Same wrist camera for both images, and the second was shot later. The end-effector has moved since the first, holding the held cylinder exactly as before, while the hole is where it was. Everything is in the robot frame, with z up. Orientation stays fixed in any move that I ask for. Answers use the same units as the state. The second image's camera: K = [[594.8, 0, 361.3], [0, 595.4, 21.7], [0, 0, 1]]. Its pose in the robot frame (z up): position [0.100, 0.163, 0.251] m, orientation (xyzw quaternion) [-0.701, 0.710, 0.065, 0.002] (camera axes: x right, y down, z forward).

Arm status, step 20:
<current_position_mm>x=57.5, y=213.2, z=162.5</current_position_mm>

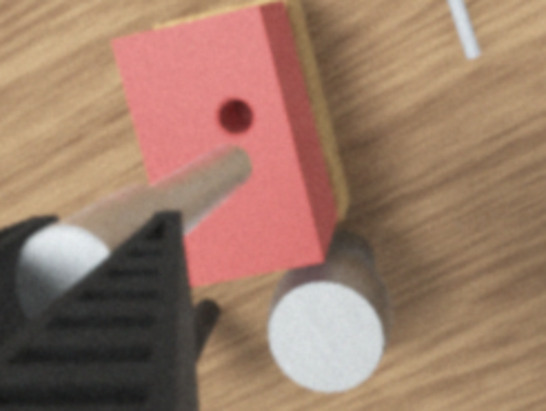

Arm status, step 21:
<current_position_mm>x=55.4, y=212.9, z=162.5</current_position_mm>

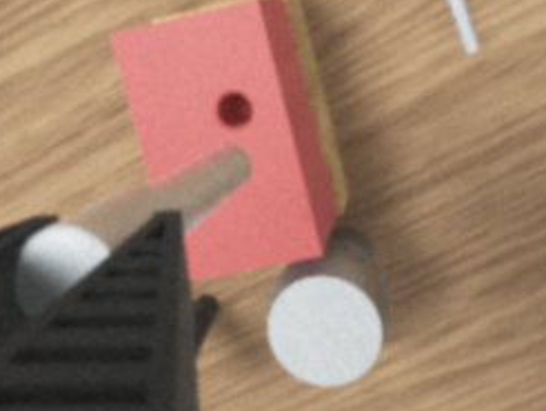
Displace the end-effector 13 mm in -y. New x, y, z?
x=55.4, y=199.9, z=162.5
